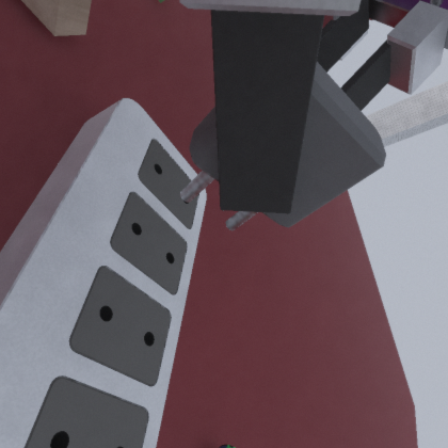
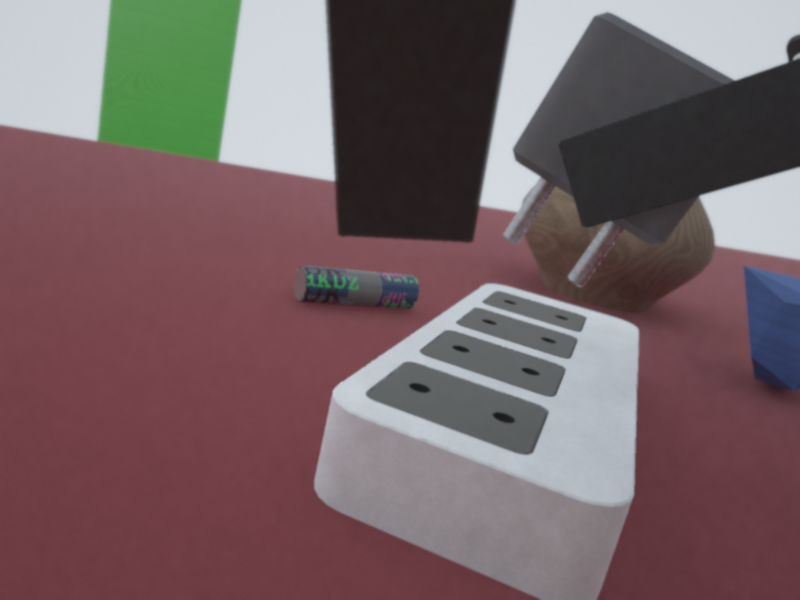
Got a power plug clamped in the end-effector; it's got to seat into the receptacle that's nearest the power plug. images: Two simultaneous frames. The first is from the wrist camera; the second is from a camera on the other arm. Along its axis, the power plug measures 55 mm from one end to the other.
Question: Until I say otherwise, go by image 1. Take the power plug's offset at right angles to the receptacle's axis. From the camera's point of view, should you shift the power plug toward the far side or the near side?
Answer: The far side
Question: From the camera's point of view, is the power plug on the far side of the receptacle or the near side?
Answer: The near side
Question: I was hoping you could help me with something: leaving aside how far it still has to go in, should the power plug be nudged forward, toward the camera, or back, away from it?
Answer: back
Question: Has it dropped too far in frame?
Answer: No
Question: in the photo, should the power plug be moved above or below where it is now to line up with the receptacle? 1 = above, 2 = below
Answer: 2
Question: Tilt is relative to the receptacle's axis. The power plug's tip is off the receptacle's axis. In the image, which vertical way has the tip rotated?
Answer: Down
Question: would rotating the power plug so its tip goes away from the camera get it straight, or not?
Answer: no
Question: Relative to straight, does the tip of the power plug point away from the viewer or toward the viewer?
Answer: away
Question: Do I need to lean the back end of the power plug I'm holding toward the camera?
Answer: No.
